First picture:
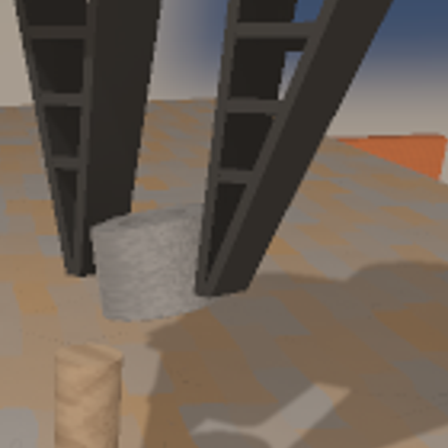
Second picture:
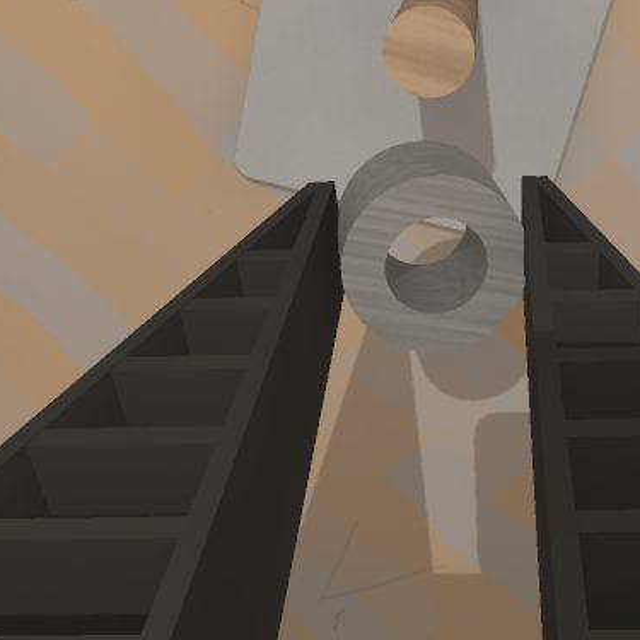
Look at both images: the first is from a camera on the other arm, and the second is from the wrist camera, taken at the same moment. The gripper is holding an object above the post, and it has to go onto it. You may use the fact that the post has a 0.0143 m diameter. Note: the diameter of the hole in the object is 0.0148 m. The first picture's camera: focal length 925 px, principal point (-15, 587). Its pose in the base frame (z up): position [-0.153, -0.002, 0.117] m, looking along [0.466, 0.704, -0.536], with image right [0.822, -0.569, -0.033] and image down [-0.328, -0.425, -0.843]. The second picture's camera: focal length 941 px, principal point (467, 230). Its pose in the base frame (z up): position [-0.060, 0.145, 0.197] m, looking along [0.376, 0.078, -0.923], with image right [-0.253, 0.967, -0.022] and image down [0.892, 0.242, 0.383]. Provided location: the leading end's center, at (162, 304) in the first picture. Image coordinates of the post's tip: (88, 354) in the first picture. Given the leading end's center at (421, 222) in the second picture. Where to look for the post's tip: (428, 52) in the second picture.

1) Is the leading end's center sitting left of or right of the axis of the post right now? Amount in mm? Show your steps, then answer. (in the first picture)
Leading end at (162, 304), post at (88, 354)
Gap along the axis ≈ 4.5 mm
Pushed straight on, it lands at (160, 324)
Its miss has a component of 70.4 px right
Scale that way ≈ 4.59 px/mm
Offset = 70.4 / 4.59 = 15.3 mm
=> 15.3 mm right
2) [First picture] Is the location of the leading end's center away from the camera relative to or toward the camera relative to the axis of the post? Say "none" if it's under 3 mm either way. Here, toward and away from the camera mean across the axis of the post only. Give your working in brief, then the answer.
The first picture: leading end at (162, 304), post at (88, 354)
The second picture: leading end at (421, 222), post at (428, 52)
Let g be the gap along the axis, d the offset away from the first picture's camera, and s the offset to the right in the first picture
s ≈ 15.3 mm
In the first picture it looks 10.9 mm out along the axis: 0.95 g + 0.32 d - 0.01 s = 10.9
In the second picture it looks 6.3 mm across the axis (right is positive): 0.76 d - 0.65 s = 6.3
Solving: g = 4.4 mm, d = 21.4 mm
=> Away
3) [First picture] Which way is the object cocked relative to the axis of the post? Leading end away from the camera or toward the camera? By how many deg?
4 deg toward
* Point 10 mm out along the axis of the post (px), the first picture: (90, 306)
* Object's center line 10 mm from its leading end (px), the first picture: (157, 259)
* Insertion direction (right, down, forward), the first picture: [0.03, 0.84, 0.54]
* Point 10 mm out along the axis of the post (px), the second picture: (424, 67)
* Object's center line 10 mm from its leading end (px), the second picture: (429, 244)
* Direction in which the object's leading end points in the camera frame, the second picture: [-0.16, -0.34, 0.92]
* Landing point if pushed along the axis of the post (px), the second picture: (423, 211)
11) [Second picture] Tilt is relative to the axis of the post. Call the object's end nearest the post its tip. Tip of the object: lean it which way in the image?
Right
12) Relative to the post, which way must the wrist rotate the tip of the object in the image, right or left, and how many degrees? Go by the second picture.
Right, 10 degrees
